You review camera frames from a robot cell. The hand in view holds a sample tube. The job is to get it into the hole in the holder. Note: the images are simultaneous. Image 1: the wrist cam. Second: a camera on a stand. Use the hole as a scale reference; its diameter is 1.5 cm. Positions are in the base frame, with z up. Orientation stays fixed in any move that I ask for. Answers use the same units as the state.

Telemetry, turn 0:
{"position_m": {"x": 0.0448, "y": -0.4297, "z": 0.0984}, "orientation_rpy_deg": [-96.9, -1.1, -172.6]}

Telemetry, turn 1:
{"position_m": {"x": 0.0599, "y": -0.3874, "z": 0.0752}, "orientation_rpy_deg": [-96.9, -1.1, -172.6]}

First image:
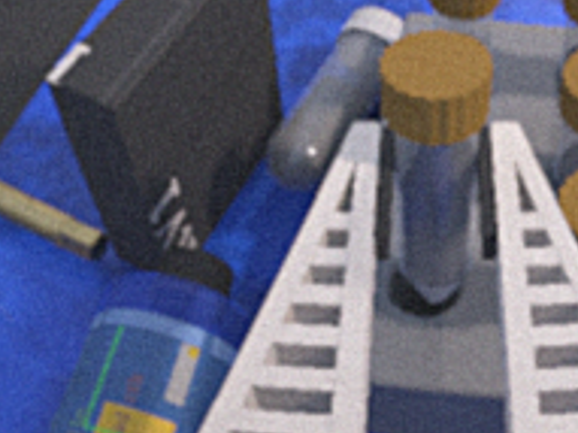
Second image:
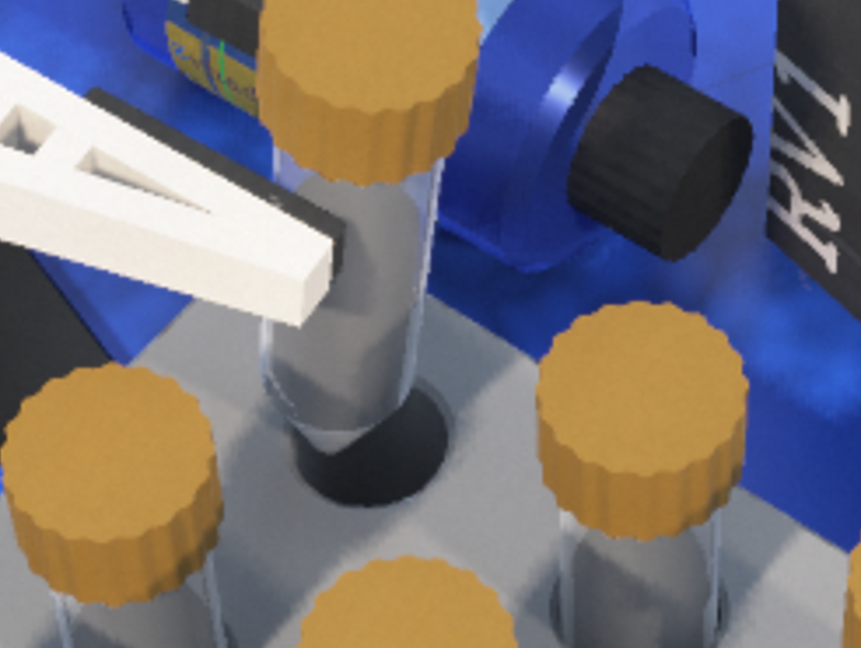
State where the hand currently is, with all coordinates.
{"x": 0.0599, "y": -0.3874, "z": 0.0752}
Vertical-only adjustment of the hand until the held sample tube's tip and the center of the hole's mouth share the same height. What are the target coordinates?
{"x": 0.0599, "y": -0.3874, "z": 0.0748}
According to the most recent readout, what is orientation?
[-96.9, -1.1, -172.6]
